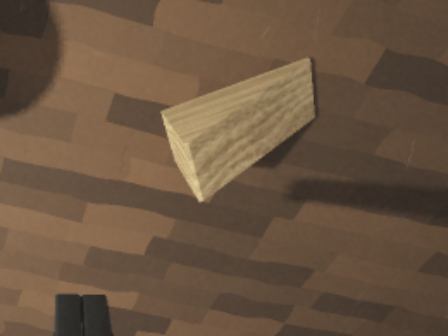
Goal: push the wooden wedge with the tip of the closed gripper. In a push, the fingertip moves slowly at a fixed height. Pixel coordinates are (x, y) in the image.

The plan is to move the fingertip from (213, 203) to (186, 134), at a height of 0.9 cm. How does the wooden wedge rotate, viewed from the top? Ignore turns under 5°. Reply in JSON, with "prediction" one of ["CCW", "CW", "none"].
{"prediction": "CW"}
